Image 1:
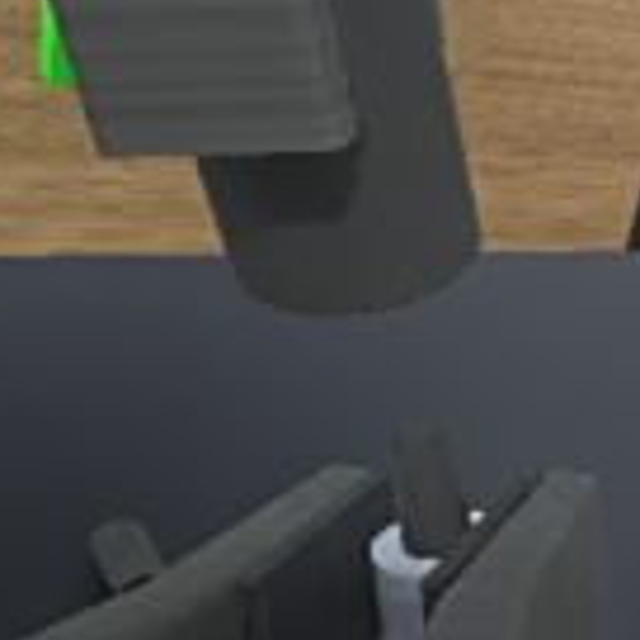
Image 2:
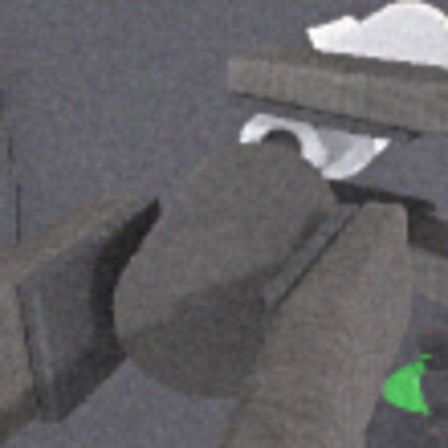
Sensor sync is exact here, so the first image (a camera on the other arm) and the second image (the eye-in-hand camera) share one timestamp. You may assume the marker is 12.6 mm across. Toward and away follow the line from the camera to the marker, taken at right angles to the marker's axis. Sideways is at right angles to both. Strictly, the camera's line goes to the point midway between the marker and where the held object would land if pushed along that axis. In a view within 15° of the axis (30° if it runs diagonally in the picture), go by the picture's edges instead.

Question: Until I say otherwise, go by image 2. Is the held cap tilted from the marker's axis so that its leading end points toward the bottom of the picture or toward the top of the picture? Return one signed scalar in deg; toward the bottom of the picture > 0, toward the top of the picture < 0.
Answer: -1
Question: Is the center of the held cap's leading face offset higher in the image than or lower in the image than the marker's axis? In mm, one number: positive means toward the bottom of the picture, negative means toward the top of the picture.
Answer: 0
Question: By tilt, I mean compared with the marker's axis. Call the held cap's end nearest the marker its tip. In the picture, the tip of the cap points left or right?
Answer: left
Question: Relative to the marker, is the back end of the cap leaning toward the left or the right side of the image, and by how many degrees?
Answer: Toward the right side, 11 degrees
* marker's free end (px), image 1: [418, 428]
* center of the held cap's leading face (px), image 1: [361, 253]
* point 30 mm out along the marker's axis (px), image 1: [352, 68]
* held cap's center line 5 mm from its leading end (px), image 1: [344, 193]
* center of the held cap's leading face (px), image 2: [260, 213]
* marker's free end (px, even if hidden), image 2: [253, 171]
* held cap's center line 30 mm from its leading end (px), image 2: [215, 310]
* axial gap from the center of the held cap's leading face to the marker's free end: 18 mm
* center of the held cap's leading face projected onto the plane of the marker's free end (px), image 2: [308, 172]
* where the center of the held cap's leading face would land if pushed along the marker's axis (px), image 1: [402, 466]
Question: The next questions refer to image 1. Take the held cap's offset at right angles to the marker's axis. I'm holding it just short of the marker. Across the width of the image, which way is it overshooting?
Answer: To the left.
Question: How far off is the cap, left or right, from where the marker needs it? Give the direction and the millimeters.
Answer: 2 mm left
